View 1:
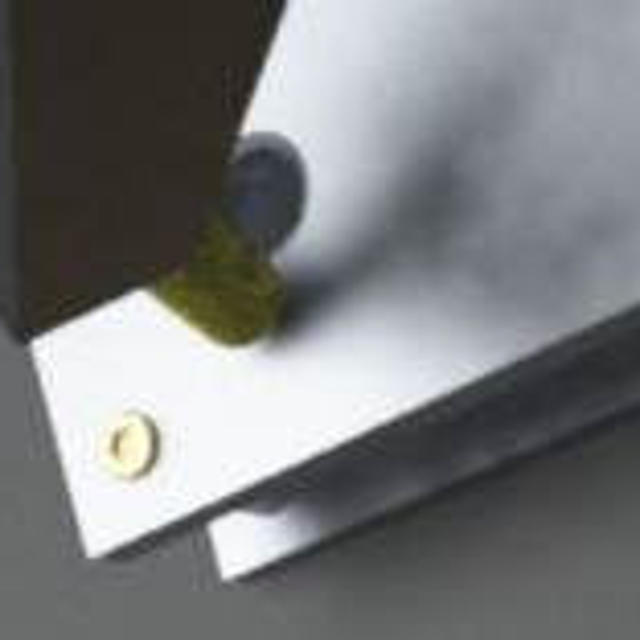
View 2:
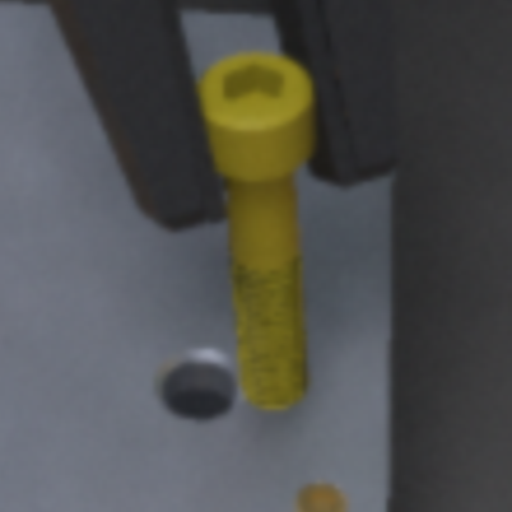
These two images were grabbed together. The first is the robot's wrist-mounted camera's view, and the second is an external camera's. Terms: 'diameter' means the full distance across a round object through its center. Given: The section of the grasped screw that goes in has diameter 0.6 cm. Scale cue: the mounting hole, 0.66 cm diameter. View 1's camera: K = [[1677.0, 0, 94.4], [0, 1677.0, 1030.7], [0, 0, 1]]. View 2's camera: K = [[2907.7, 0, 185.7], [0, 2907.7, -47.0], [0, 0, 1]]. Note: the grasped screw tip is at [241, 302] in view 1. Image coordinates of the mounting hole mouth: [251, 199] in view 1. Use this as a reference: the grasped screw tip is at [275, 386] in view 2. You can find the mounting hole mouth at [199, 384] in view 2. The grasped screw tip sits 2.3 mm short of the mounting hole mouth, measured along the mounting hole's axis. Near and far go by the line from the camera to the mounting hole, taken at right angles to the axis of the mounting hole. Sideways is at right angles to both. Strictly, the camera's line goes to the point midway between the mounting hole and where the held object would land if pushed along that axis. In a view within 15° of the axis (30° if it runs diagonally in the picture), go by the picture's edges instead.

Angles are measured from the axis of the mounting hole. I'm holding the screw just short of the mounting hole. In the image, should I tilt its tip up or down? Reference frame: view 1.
Up
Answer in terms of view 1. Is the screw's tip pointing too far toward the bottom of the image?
Yes
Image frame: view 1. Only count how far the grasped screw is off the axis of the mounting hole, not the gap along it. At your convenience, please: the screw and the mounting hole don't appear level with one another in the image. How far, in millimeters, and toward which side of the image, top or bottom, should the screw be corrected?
Toward the top, 5 mm
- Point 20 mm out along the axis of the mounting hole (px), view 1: [76, 99]
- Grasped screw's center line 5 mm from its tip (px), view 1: [206, 274]
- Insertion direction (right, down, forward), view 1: [0.54, -0.15, 0.83]
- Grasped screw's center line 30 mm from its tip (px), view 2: [255, 120]
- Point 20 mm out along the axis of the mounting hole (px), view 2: [203, 231]
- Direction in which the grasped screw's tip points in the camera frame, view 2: [0.07, 0.79, 0.61]
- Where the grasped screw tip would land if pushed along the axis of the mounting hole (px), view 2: [274, 402]
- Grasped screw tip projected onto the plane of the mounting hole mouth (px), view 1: [258, 310]
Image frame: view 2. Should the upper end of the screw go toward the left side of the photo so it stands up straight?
No
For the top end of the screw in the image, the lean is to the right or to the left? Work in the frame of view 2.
left
